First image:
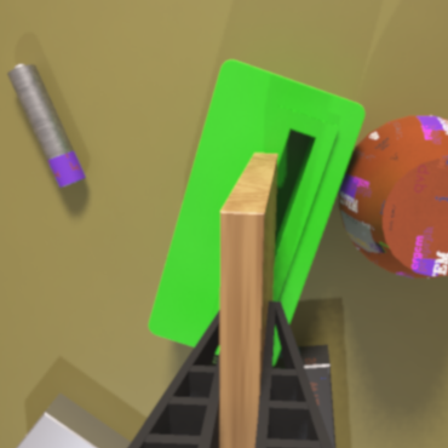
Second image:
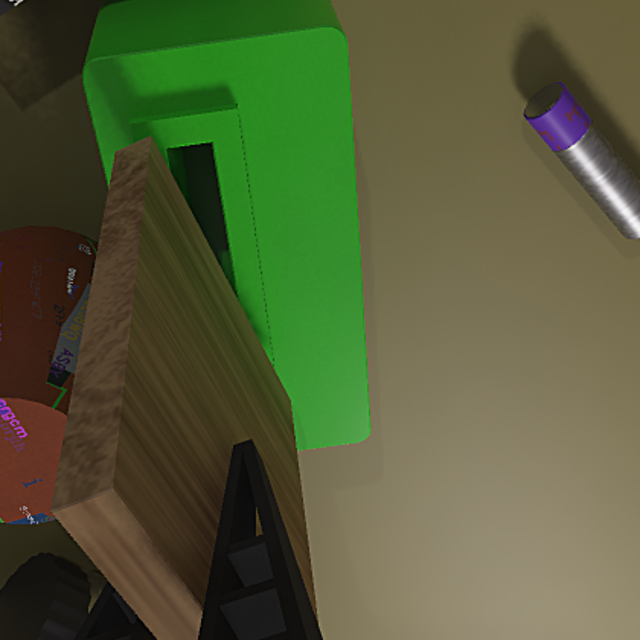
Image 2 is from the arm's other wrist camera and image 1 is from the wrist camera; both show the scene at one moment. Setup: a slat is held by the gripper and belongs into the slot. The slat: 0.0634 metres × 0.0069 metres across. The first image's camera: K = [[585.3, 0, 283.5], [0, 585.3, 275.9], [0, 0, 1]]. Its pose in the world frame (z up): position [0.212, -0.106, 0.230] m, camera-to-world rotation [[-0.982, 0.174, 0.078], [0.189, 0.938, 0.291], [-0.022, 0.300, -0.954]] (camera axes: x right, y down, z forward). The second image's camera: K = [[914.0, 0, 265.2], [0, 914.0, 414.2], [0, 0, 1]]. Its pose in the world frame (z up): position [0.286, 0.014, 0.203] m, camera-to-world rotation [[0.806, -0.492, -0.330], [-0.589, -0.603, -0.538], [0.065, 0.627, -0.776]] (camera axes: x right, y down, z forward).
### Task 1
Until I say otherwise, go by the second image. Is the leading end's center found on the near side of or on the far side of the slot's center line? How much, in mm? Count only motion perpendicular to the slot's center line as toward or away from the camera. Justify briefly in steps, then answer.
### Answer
The second image: leading end at [212, 288], slot at [216, 298]
The first image: leading end at [263, 255], slot at [270, 231]
Let g be the gap along the axis, d the offset away from the second image's camera, and s the offset to the right in the second image
s ≈ -0.7 mm
In the second image it looks -2.0 mm out along the axis: 0.52 g + 0.85 d = -2.0
In the first image it looks 7.9 mm out along the axis: 0.23 g - 0.94 d - 0.24 s = 7.9
Solving: g = 6.9 mm, d = -6.5 mm
Final answer: near side, 6.5 mm
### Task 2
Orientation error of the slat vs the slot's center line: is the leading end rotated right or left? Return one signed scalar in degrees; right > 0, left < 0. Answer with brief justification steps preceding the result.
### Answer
Leading end at [212, 288]
50 mm back along its center line: [215, 461]
If it were straight, that would be at [218, 461]
The difference has a component of 3.5 px left
At about 6.69 px/mm, that's 3.5 / 6.69 = 0.5 mm
Its rear end leans asin(0.5 / 50) = 1° that way, so its leading end points right
Final answer: 1
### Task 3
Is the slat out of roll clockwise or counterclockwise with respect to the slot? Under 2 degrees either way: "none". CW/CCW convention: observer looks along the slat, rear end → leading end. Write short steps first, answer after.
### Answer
Across its leading end, its midline runs from [195, 294] to [228, 281]
Matched to the slot, that would run from [194, 290] to [229, 285]
So it's rolled about 16° counterclockwise
Final answer: counterclockwise
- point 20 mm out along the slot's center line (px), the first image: [267, 246]
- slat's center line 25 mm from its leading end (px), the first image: [259, 279]
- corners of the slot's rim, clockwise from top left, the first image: [290, 129], [316, 138], [253, 322], [229, 315]
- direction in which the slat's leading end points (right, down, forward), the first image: [0.01, -0.31, 0.95]
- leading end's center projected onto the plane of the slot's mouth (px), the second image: [211, 270]
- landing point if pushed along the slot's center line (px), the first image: [264, 249]
